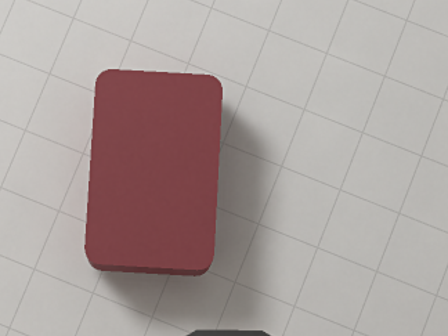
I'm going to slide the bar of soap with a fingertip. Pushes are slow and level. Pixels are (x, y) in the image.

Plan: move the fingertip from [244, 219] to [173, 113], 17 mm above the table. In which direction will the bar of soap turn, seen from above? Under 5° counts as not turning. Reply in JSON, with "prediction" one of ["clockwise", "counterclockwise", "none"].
{"prediction": "counterclockwise"}
